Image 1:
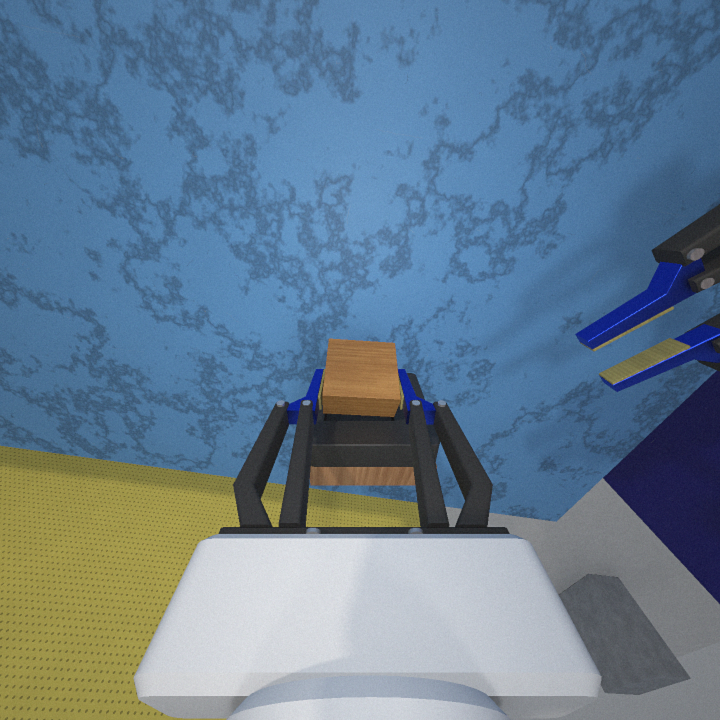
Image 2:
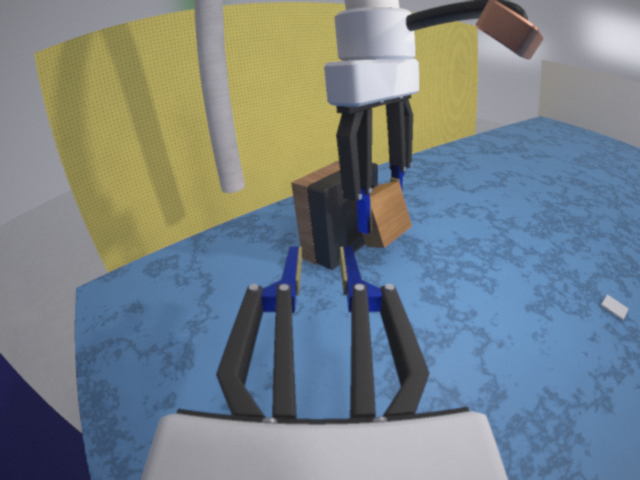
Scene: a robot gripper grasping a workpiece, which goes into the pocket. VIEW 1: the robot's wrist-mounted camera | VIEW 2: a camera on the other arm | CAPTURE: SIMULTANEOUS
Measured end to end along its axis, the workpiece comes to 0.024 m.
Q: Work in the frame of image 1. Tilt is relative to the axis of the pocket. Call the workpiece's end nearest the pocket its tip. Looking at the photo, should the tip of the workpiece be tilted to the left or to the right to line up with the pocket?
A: To the right.
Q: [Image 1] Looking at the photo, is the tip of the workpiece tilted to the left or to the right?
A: To the left.
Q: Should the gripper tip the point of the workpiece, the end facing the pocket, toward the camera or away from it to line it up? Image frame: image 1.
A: Toward the camera
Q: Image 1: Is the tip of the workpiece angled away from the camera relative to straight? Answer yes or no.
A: yes
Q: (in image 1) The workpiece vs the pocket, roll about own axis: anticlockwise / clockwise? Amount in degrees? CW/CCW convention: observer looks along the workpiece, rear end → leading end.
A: 0 deg
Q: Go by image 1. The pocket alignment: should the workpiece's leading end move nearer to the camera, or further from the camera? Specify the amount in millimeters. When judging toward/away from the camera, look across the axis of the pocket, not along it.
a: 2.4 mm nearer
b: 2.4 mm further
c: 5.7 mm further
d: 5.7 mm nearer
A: c
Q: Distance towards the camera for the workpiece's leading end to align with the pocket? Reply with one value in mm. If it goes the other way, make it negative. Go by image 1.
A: -5.7
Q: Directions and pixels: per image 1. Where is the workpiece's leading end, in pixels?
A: [359, 385]
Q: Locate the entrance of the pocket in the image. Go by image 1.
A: [358, 399]
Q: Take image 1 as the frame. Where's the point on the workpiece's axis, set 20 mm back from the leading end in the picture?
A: [361, 369]
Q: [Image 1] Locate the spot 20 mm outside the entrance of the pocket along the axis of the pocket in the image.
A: [359, 378]
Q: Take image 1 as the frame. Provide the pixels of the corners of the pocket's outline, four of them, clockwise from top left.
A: [329, 381], [387, 381], [394, 421], [323, 421]
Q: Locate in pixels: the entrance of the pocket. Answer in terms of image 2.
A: [360, 215]
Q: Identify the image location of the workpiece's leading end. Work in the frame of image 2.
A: [374, 214]
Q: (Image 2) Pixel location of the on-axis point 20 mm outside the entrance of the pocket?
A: [376, 220]
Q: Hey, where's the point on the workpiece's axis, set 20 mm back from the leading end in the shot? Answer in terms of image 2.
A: [389, 213]
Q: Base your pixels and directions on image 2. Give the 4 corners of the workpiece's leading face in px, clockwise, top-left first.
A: [350, 200], [381, 183], [394, 226], [366, 247]
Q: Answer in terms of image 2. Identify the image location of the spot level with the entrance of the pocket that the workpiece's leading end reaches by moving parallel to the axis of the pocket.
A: [360, 210]
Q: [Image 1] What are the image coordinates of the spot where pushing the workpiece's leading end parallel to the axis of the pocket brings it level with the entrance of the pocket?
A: [359, 403]
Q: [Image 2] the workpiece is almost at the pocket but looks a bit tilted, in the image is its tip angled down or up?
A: its tip is angled down.
